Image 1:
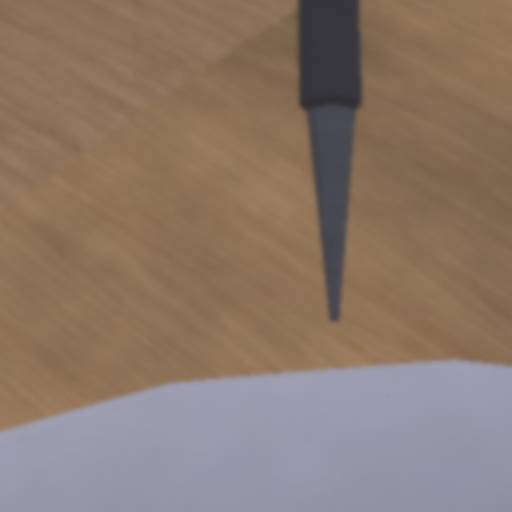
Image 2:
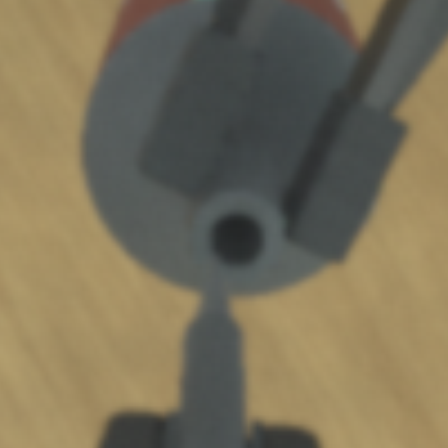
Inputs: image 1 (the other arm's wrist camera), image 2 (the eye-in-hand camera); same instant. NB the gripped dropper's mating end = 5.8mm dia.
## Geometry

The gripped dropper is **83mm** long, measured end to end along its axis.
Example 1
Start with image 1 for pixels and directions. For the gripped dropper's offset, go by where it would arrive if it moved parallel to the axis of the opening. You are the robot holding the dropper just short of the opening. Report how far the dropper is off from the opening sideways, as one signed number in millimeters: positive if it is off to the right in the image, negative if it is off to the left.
+3.5 mm
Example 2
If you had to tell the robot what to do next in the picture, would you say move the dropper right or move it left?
I'd say move it left.
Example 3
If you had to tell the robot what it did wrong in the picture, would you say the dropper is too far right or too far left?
I'd say it's too far right.
